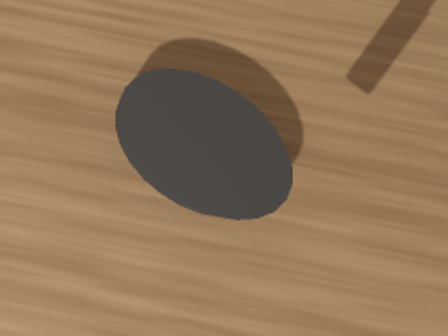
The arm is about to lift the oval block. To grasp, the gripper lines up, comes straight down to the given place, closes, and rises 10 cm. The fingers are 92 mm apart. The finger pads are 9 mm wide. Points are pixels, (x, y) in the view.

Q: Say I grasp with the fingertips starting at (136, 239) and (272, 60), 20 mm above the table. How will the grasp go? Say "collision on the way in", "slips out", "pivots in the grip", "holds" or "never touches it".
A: holds
